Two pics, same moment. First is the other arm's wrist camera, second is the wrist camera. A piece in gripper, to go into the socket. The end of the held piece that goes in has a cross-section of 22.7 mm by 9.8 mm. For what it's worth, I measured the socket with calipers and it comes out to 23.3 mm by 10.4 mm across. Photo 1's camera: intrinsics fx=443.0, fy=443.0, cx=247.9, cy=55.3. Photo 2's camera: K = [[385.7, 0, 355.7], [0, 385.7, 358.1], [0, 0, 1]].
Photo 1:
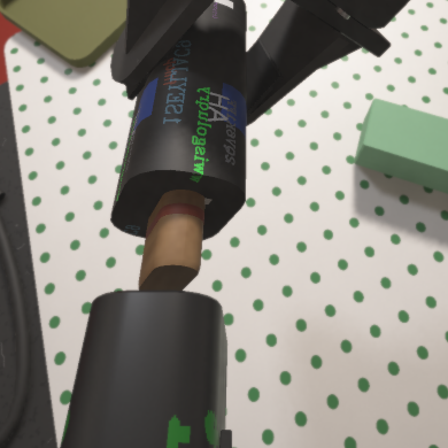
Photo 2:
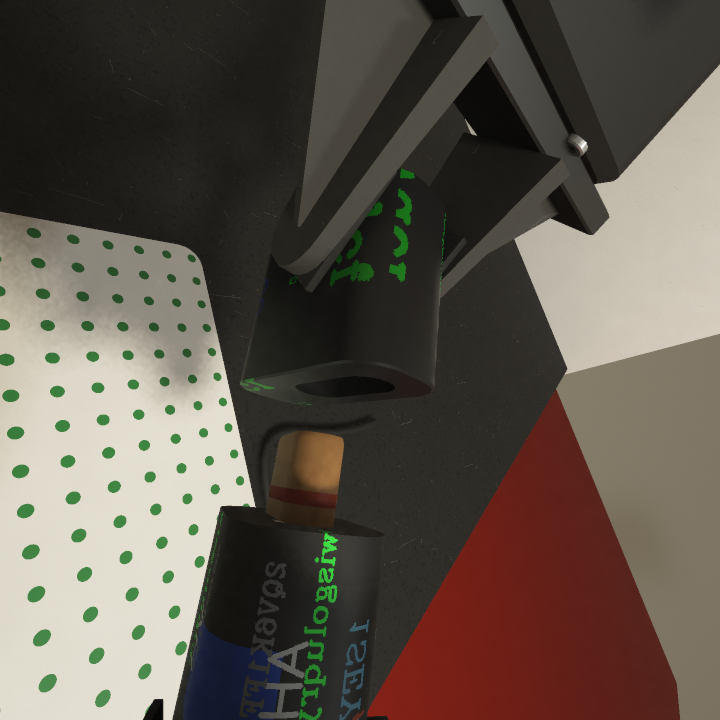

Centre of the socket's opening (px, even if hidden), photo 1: (163, 319)
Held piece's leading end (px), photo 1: (167, 281)
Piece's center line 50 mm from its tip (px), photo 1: (189, 96)
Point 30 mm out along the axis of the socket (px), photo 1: (181, 170)
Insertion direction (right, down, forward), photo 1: [0.00, 0.72, -0.69]
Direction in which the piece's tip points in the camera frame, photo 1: [0.00, 0.72, -0.69]
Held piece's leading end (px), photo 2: (310, 437)
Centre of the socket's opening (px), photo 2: (342, 388)
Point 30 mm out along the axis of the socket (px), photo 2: (317, 560)
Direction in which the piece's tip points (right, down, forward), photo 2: [0.13, -0.94, 0.32]
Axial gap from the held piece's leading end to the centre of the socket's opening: 9.2 mm
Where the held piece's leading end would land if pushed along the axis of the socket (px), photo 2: (317, 394)
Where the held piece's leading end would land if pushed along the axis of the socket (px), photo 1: (161, 332)
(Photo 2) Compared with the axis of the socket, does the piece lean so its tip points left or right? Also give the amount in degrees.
0.0°
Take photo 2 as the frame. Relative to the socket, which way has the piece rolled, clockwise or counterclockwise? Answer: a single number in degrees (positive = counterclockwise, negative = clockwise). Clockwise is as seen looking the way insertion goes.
22.8
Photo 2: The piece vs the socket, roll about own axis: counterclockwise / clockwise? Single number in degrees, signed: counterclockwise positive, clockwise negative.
22.8
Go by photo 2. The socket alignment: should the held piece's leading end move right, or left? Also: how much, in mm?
Right, 4.8 mm
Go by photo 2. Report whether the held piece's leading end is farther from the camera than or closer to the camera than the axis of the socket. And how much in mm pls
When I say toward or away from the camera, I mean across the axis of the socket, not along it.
Farther, 8.7 mm
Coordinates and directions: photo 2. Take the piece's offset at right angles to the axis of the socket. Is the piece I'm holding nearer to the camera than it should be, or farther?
It's farther than it should be.
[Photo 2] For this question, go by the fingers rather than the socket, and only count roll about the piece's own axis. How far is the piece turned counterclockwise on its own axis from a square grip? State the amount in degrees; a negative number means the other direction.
-20.7
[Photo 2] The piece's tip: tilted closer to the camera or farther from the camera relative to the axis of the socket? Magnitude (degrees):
0.0°
